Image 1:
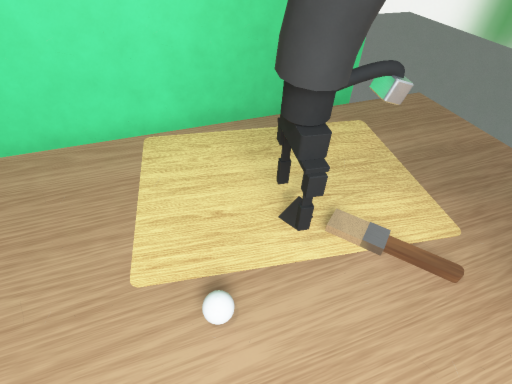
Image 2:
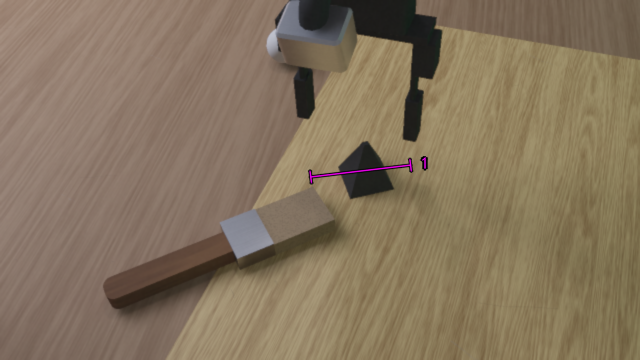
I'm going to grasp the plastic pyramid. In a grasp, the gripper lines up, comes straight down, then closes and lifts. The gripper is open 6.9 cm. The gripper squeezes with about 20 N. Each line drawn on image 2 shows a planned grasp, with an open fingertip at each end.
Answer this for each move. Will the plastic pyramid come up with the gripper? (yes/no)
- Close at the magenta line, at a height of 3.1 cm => no
